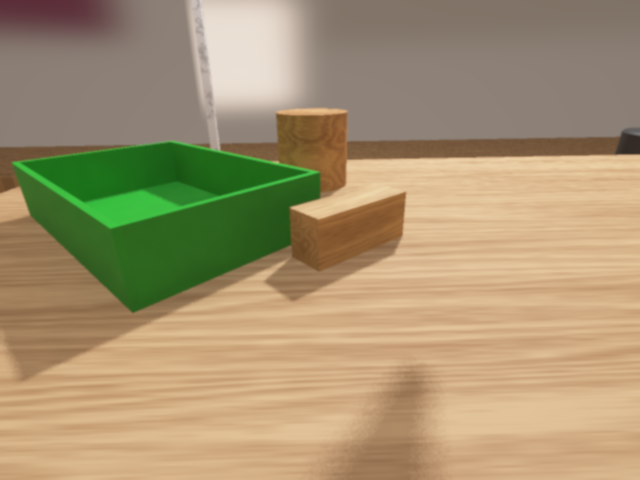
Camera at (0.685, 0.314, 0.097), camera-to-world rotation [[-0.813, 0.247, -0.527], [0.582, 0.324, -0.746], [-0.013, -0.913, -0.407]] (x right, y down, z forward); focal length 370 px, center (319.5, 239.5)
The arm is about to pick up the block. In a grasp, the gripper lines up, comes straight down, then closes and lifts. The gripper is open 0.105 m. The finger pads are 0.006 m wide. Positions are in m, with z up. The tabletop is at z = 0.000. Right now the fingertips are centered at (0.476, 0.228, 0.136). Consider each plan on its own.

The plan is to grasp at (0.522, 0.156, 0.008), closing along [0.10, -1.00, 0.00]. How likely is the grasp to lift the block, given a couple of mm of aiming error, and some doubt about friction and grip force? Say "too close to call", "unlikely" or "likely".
likely

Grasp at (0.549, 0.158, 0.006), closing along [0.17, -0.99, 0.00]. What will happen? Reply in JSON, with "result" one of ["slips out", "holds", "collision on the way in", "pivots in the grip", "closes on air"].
{"result": "collision on the way in"}

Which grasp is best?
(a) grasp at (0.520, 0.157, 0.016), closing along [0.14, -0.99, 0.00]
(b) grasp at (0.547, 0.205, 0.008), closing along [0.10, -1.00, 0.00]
(a)
